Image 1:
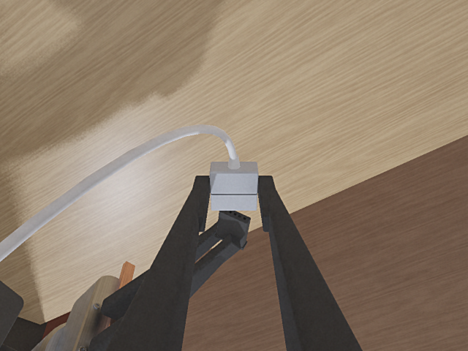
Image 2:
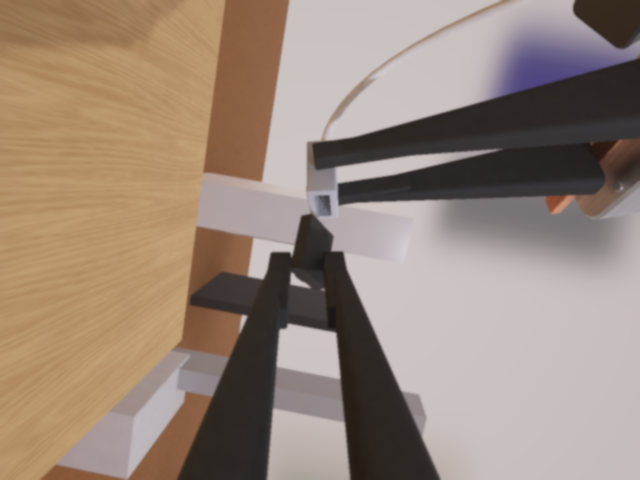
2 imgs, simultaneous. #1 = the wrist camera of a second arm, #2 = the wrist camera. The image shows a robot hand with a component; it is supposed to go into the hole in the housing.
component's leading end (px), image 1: (235, 214)
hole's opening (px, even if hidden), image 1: (233, 204)
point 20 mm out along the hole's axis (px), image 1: (233, 232)
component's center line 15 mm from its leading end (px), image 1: (232, 231)
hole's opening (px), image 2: (323, 206)
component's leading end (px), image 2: (318, 225)
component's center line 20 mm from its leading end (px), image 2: (309, 270)
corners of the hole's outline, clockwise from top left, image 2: (313, 195), (329, 194), (331, 216), (317, 216)
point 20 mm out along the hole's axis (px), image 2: (323, 252)
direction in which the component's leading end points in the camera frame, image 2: [0.16, -0.87, 0.47]
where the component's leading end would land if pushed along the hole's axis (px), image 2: (317, 207)
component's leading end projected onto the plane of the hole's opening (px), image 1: (235, 202)
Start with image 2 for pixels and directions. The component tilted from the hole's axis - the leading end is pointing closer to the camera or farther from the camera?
farther
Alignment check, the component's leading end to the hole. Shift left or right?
right
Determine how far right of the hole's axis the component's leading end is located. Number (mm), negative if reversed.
-2.1
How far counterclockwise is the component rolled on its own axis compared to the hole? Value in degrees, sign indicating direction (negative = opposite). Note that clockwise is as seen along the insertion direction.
27
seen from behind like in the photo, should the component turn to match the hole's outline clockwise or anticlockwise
clockwise
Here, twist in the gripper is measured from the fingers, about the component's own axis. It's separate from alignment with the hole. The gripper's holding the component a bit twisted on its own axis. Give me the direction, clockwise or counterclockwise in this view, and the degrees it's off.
Counterclockwise, 31°
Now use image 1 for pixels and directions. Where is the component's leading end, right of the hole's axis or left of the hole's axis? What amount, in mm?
right, 0.6 mm
